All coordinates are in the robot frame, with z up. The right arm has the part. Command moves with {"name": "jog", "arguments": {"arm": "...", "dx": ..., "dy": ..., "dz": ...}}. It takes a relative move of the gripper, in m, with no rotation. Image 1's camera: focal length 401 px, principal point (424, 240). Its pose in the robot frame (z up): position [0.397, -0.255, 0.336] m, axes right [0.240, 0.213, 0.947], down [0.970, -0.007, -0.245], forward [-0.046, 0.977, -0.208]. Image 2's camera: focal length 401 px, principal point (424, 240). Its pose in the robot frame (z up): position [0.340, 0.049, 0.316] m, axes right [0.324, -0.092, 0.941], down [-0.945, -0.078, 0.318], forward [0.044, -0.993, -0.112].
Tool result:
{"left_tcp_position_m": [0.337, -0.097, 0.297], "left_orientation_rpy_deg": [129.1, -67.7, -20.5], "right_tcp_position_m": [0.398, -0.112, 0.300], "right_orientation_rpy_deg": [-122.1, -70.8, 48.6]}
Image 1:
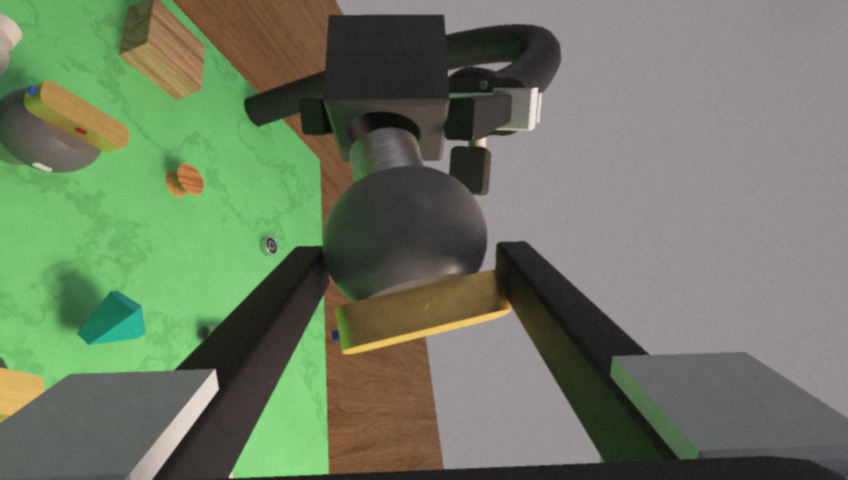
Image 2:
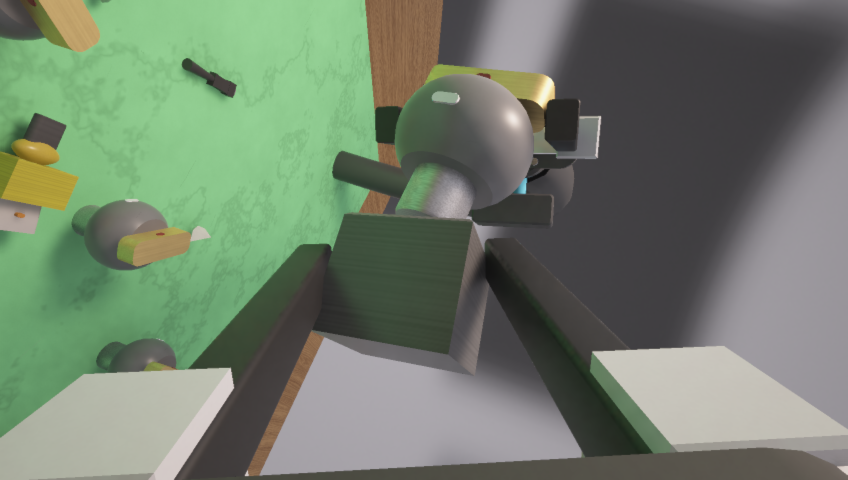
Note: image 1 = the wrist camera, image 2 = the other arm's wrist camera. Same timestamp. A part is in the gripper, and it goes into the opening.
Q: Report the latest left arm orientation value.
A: [129.1, -67.7, -20.5]
